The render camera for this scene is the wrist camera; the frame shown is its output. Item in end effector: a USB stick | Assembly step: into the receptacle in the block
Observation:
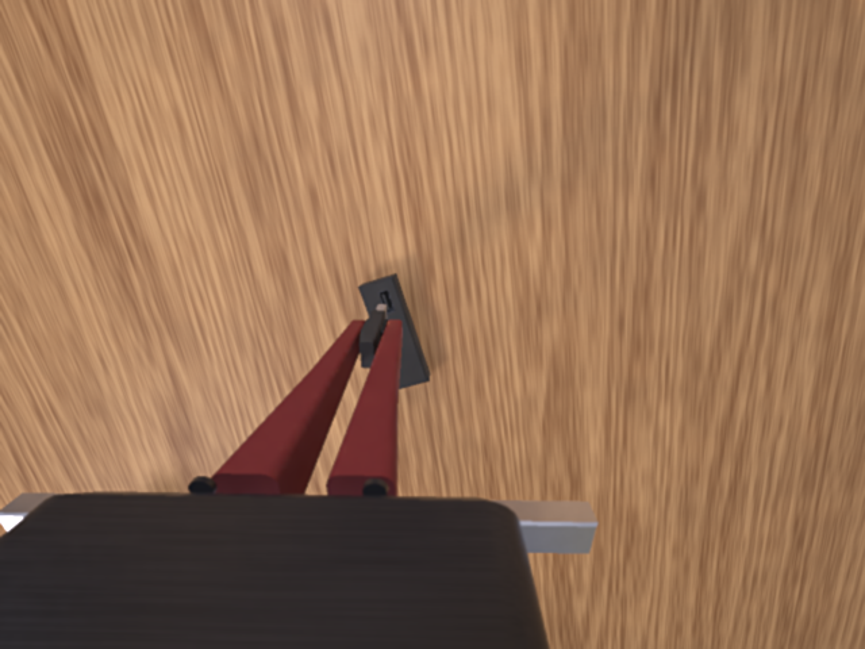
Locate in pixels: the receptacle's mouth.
(386, 301)
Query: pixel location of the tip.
(382, 315)
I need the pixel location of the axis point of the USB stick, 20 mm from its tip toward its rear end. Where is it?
(376, 330)
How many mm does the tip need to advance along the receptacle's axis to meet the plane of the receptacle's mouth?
Unclear at this size: probably 13 to 35 mm. A closer look would settle it.
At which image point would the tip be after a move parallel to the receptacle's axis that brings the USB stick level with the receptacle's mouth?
(388, 306)
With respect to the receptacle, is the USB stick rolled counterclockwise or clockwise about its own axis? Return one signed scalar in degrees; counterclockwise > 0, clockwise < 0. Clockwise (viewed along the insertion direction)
-18
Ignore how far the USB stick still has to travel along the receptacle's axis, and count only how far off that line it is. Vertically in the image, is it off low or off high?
Low
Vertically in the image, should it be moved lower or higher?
Higher
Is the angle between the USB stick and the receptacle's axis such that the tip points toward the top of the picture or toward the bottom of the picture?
Up
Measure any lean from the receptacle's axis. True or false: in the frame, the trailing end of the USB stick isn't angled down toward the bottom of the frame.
False
